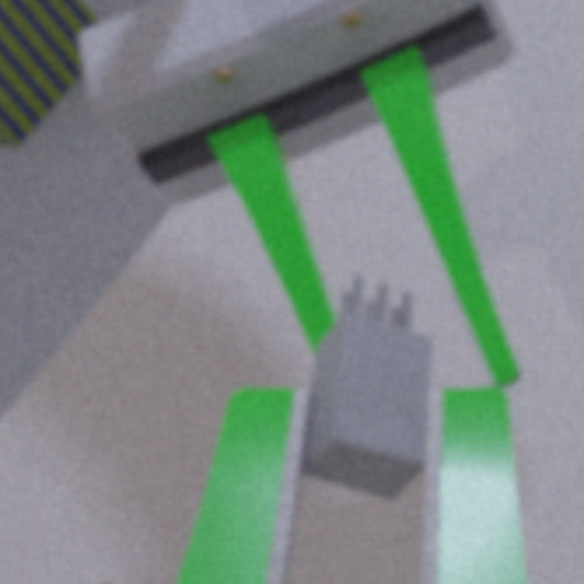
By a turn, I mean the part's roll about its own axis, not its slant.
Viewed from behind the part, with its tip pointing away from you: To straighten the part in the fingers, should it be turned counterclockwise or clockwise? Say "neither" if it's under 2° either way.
Counterclockwise
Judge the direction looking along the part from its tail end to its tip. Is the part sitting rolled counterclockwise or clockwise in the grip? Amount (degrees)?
Clockwise, 28°
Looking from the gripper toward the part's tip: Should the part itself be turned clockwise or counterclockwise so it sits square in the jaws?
Counterclockwise
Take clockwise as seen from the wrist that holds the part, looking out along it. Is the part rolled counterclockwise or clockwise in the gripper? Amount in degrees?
Clockwise, 28°
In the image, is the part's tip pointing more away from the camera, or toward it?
Away
